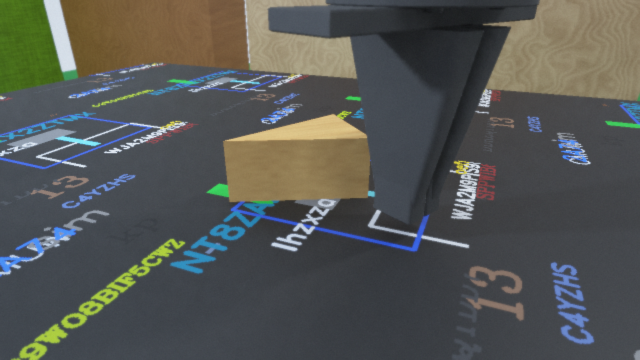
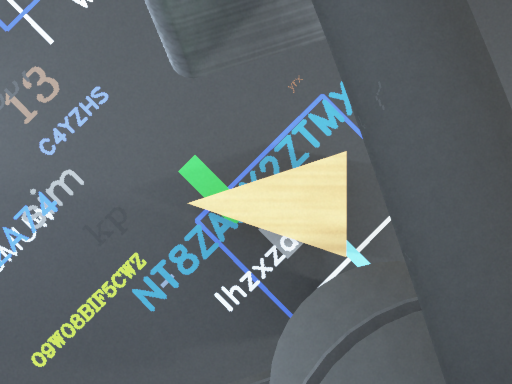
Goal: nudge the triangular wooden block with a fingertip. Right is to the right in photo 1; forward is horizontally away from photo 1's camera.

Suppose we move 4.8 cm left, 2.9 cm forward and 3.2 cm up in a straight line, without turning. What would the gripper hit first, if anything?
The triangular wooden block
